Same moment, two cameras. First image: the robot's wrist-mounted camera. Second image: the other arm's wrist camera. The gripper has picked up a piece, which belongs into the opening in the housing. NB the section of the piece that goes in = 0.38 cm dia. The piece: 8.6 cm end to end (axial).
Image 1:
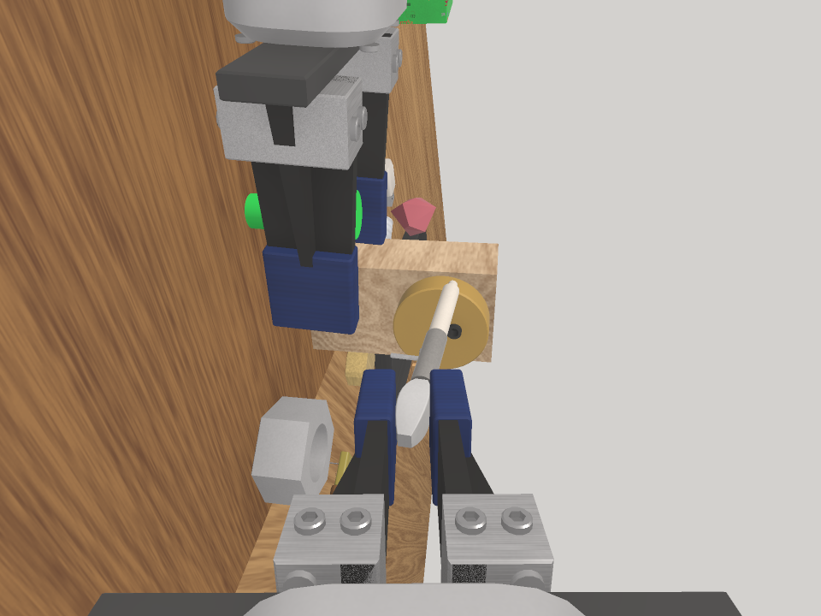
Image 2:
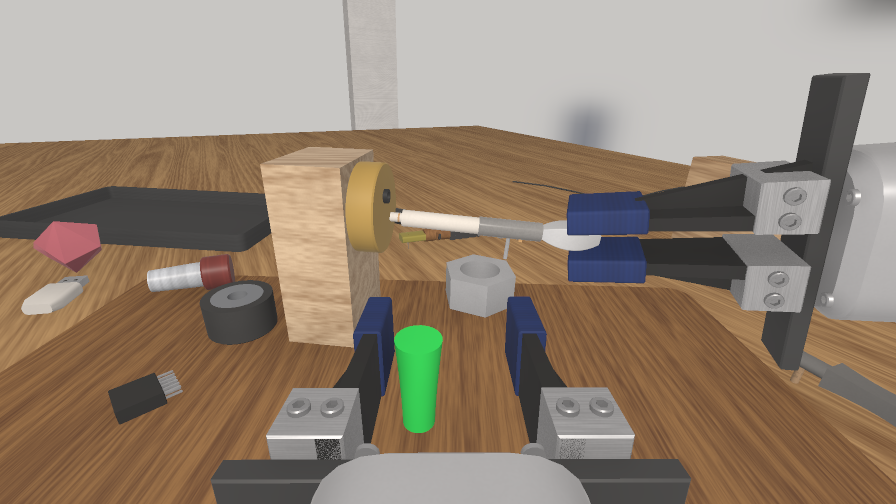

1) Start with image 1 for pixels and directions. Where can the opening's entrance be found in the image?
(453, 332)
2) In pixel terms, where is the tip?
(452, 284)
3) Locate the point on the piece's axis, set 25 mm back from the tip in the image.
(442, 318)
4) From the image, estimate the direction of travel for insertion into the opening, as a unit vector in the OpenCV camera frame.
[0.16, -0.50, 0.85]
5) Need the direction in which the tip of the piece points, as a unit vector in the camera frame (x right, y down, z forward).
[0.22, -0.55, 0.81]
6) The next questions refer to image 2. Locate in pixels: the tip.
(390, 216)
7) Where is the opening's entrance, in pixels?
(388, 196)
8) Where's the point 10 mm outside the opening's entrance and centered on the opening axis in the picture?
(409, 197)
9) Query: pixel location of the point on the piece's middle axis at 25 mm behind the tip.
(450, 222)
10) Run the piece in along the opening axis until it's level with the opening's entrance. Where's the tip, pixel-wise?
(371, 215)
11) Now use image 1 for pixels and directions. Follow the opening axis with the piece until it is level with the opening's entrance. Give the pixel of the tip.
(454, 275)
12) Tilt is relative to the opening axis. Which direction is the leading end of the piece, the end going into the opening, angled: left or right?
right
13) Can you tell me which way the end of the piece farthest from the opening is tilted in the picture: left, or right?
Left
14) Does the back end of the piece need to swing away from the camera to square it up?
No
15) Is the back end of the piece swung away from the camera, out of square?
Yes
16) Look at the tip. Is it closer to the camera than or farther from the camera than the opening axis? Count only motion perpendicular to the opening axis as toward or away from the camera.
closer
